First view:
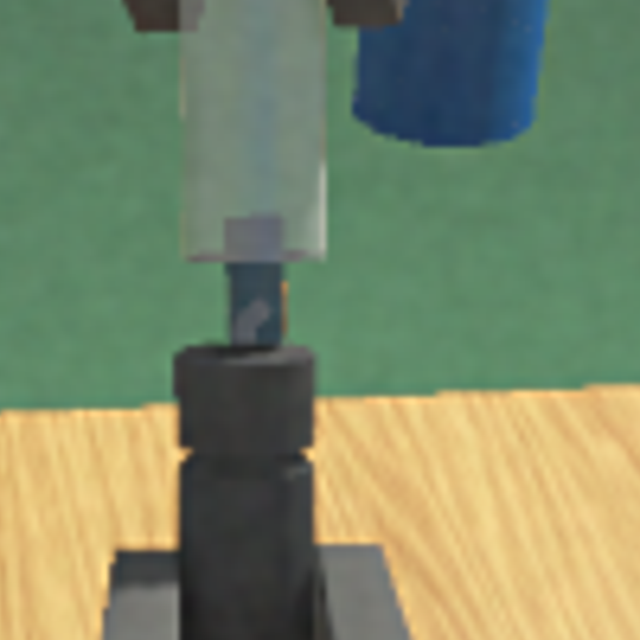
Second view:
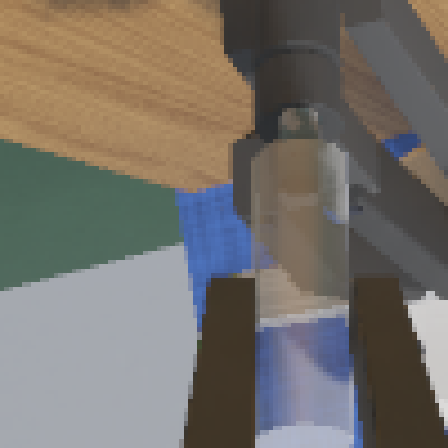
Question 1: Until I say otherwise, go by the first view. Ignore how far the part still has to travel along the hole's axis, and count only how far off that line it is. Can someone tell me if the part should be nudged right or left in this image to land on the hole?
It should be nudged left.
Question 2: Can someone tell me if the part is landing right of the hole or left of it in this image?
It's landing right of it.
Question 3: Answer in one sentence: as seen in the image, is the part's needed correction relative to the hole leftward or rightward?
Its needed correction is leftward.
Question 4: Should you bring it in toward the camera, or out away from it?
In toward the camera
